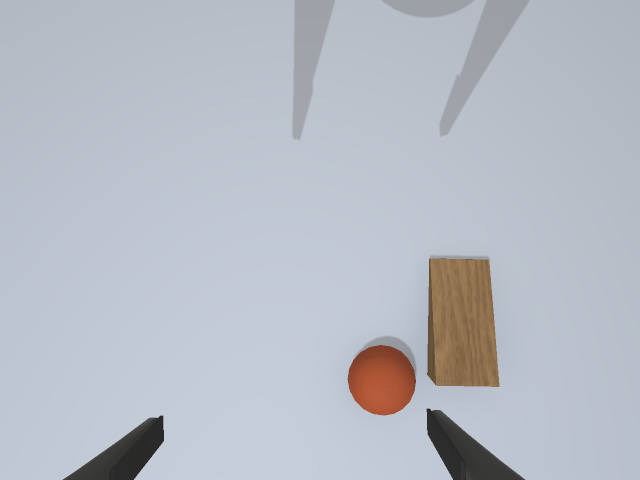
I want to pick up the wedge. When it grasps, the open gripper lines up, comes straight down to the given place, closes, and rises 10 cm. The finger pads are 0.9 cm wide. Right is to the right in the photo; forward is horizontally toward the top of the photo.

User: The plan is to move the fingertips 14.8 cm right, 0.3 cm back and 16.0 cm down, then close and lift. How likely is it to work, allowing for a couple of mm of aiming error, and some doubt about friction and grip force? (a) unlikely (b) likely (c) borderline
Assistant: a

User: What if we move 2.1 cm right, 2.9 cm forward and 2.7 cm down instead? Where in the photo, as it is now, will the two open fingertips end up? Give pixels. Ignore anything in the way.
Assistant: [238, 328] and [459, 322]

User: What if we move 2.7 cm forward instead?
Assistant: [164, 352] and [426, 345]

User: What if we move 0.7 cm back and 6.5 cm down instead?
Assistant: [212, 384] and [393, 379]

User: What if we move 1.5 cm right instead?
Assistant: [206, 428] and [469, 421]
